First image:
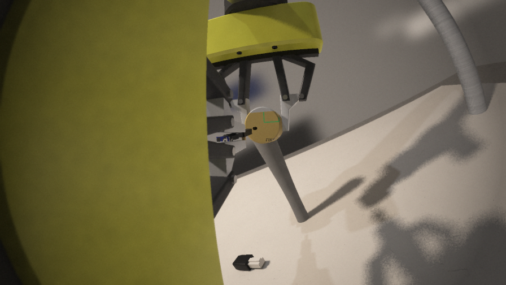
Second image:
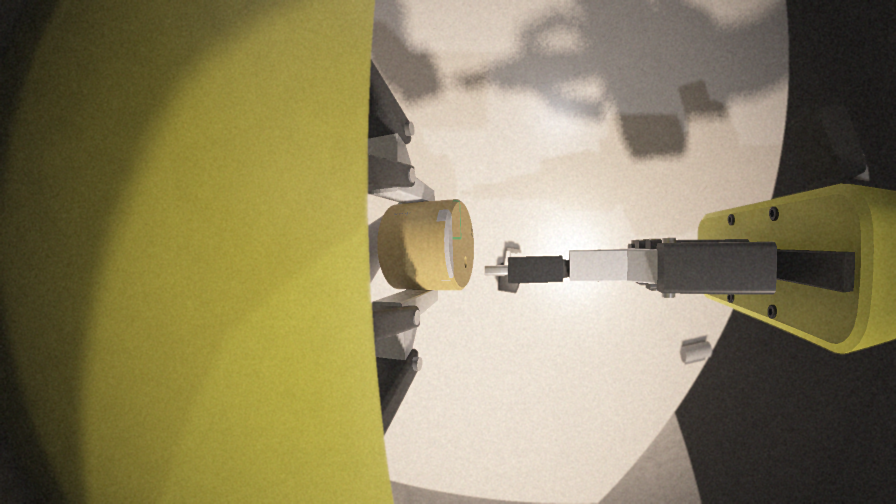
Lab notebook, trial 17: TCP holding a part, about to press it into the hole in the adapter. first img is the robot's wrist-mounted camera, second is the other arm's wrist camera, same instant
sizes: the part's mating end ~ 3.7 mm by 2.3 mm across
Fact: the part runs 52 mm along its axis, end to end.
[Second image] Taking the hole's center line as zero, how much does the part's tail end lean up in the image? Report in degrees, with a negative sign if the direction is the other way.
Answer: 1
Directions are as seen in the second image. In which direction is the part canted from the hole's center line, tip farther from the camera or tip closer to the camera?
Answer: Closer
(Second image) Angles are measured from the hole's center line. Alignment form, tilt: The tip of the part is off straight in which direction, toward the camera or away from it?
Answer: The tip is off straight by 7° toward the camera.
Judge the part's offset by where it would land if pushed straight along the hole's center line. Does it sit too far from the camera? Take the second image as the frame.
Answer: Yes.
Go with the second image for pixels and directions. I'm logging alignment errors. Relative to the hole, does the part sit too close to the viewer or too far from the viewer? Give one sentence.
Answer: It sits too far from the viewer.
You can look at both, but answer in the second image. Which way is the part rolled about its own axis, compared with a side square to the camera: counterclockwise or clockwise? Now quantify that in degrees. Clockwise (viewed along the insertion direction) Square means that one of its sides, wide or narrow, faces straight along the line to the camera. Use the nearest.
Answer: Can't tell exactly from this view: probably between 4° clockwise and 42° counterclockwise. I'd look again from closer, or from another side.
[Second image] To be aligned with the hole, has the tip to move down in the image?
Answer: No
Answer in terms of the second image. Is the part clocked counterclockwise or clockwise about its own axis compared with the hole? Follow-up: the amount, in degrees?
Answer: Hard to tell from this view: probably between 31° clockwise and 15° counterclockwise. A closer look or another angle would help.
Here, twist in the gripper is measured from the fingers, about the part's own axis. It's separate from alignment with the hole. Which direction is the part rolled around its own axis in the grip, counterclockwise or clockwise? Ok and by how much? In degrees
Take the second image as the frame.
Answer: Hard to tell from this view: somewhere between 16° clockwise and 30° counterclockwise. A closer look or another angle would help.
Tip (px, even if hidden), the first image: [249, 130]
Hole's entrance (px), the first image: [254, 128]
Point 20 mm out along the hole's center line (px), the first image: [248, 127]
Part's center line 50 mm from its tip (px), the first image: [225, 138]
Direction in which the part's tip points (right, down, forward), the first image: [0.27, -0.17, 0.95]
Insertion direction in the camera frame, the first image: [0.28, -0.06, 0.96]
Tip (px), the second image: [484, 270]
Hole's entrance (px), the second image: [465, 262]
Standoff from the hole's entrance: 7 mm
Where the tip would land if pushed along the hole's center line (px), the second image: [467, 270]
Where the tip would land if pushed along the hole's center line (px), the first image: [251, 130]
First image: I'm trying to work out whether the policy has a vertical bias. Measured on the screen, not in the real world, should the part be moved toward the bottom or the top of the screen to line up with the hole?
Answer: Top
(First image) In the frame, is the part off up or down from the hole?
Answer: down
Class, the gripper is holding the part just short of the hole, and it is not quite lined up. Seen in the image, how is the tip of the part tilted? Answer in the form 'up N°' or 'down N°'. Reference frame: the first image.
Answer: up 6°
